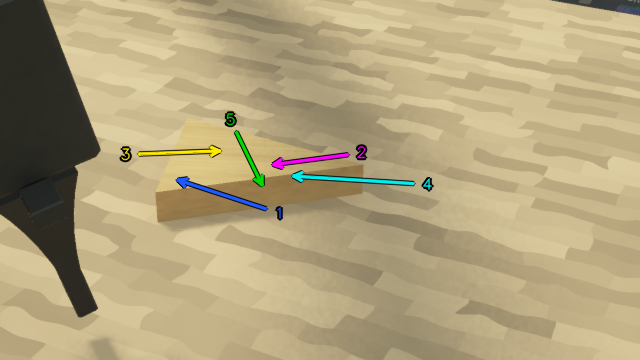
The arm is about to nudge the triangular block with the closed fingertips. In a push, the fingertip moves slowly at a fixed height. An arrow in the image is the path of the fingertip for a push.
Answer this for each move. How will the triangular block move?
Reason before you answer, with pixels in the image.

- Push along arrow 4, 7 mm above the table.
Center of mass: [236, 171]
Path: [413, 183] to [293, 176]
The line of the push goes through the center of mass.
That leaves almost no lever to turn it.
Answer: It slides along with almost no turn.
